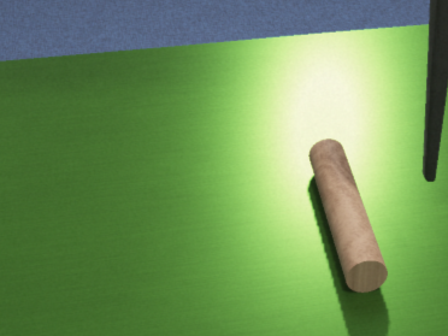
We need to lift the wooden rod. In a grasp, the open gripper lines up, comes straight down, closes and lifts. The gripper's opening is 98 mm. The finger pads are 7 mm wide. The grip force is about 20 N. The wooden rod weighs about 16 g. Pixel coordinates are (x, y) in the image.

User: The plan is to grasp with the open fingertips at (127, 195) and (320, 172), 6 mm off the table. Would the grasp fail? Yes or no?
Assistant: Yes
